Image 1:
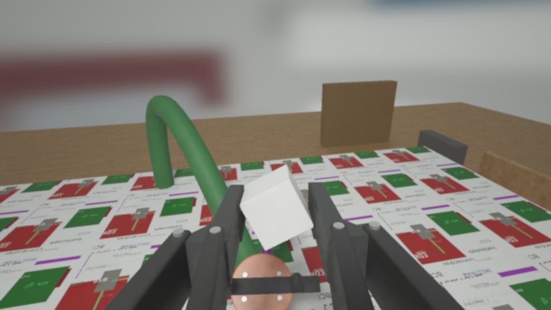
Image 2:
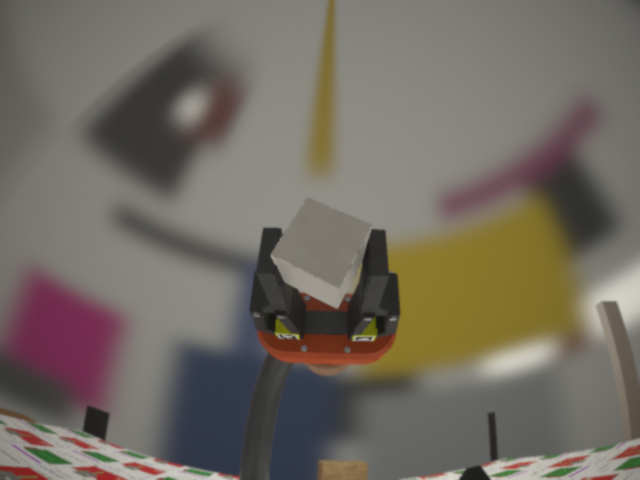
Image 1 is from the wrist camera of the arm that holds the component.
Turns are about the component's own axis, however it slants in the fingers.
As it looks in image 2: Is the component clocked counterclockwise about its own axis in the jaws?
No
